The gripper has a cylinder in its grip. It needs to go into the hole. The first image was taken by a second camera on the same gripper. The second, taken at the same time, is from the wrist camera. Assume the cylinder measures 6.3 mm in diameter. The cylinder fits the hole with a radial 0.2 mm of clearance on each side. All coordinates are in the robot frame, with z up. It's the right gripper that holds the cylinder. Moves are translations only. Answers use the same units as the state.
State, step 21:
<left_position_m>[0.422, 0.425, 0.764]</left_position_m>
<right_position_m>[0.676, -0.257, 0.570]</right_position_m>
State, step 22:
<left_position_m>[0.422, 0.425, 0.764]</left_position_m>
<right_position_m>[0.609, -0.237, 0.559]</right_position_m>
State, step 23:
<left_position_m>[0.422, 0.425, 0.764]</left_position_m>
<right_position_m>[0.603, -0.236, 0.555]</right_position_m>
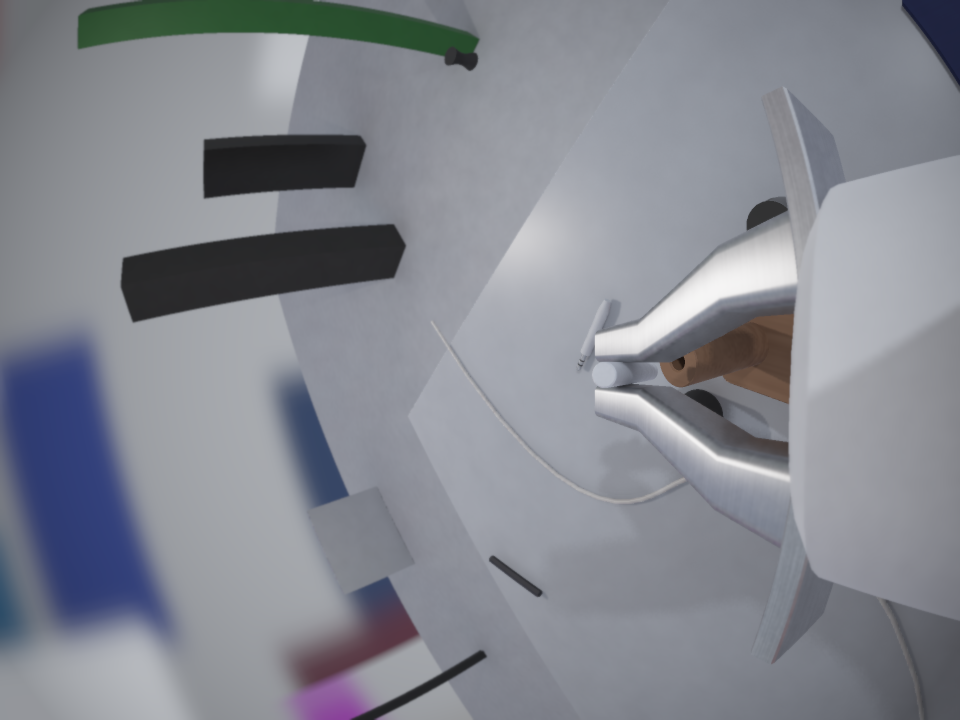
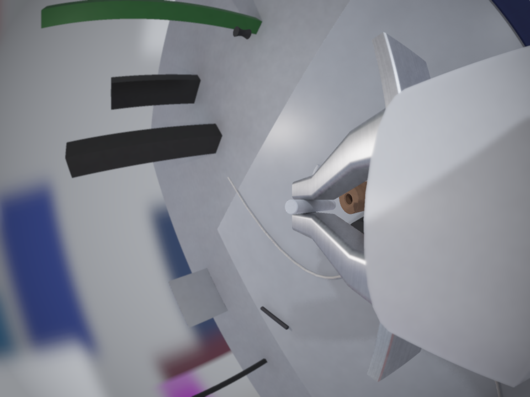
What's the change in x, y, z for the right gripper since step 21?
[-0.073, 0.021, -0.015]

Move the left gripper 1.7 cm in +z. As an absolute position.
[0.422, 0.425, 0.781]
